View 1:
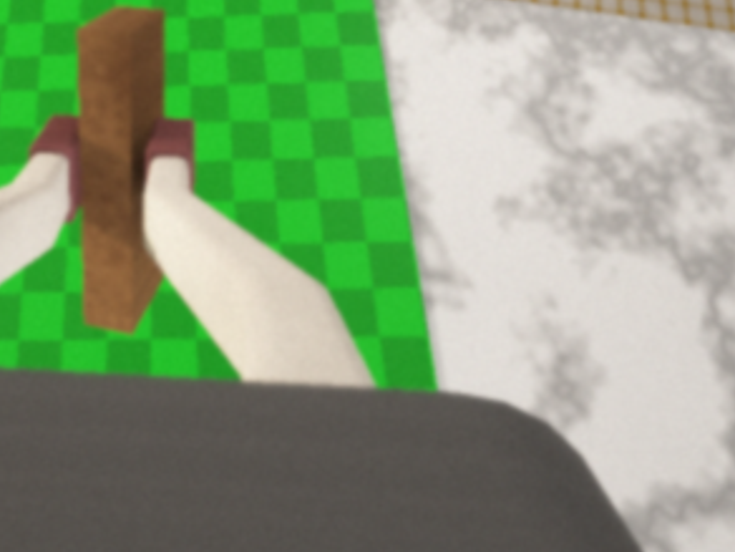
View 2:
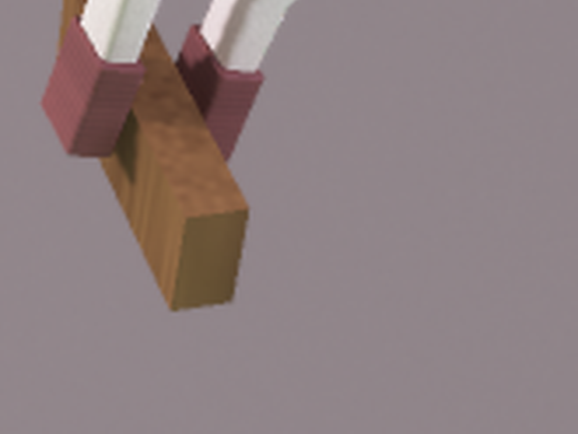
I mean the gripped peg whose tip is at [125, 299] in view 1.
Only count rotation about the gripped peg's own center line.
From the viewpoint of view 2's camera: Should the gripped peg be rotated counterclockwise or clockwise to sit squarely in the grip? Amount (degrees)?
14° clockwise
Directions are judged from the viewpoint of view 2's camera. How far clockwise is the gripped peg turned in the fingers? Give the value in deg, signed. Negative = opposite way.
-14
